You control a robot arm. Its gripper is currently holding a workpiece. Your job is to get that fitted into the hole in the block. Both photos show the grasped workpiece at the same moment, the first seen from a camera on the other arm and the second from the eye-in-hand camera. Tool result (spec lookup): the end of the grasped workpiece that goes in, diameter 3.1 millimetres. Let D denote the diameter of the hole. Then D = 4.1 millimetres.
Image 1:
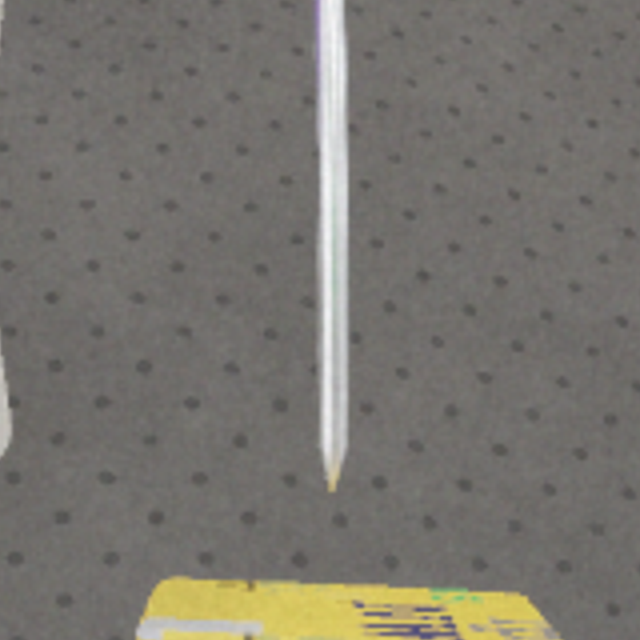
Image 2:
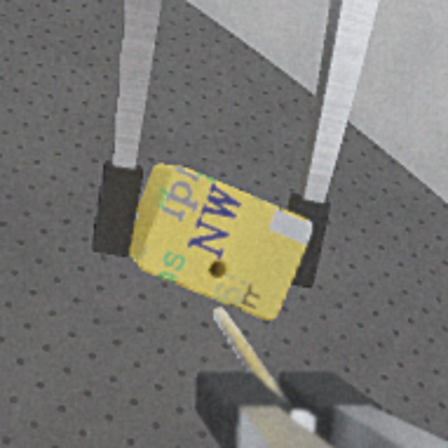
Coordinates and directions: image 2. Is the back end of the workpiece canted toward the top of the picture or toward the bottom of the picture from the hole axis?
down
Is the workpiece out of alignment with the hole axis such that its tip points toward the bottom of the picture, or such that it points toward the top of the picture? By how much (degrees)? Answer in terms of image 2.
up, 3°
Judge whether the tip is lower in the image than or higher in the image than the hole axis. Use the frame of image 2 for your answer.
lower
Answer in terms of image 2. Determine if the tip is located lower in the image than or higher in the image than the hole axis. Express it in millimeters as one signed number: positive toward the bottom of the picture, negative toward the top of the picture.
+8
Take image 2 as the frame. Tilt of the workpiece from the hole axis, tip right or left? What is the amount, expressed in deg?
right, 1°
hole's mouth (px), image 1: (345, 596)
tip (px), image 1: (332, 491)
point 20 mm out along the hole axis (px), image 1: (350, 378)
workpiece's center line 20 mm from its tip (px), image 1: (334, 283)
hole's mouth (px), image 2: (218, 270)
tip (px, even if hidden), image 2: (216, 309)
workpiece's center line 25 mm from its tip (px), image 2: (235, 338)
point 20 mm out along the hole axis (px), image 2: (234, 282)
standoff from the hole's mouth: 9 mm
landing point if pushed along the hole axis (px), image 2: (209, 303)
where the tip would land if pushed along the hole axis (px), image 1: (329, 580)
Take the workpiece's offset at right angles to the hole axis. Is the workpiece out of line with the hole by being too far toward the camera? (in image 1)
No
